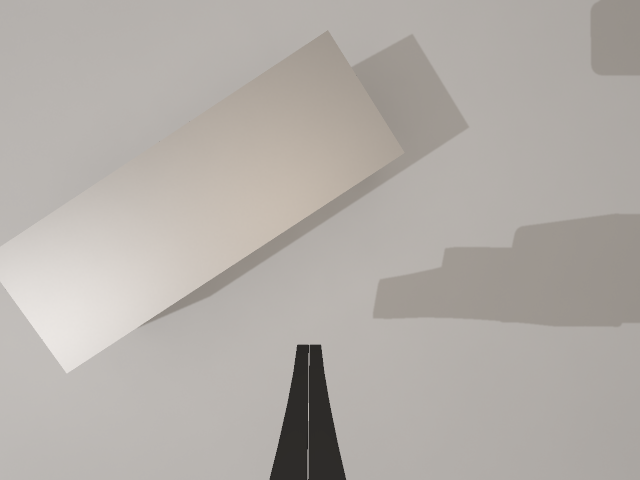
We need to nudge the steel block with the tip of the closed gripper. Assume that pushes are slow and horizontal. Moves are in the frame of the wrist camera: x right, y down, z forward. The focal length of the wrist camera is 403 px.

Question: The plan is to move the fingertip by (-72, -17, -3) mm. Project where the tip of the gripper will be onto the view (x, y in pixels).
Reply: (82, 312)

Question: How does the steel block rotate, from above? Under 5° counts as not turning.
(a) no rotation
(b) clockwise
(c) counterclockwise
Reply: b
